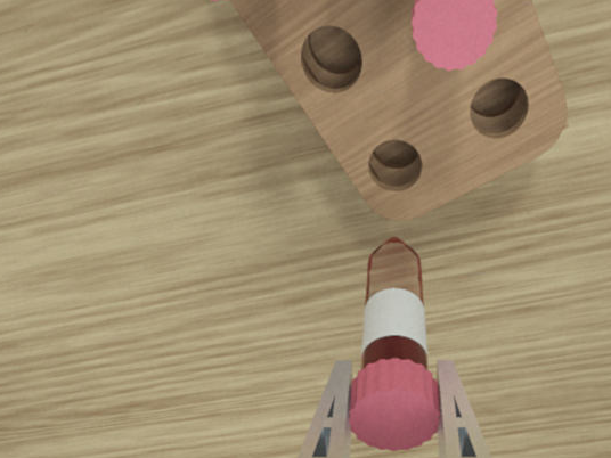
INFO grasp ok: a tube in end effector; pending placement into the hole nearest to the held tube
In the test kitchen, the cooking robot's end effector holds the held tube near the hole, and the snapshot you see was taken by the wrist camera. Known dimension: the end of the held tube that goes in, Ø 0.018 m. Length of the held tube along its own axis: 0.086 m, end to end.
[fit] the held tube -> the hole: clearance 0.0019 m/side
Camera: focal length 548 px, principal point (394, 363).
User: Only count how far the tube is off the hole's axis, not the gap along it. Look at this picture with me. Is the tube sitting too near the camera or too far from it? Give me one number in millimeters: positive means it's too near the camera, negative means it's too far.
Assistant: -7.5 mm
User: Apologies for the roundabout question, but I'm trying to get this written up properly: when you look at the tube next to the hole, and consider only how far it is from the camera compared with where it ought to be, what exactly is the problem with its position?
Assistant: It's too far from the camera
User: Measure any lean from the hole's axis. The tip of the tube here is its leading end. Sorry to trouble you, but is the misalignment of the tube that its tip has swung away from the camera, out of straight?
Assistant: Yes
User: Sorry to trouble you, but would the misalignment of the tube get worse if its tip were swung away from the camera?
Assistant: Yes
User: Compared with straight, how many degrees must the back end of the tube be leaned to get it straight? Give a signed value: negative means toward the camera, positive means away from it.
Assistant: +3°
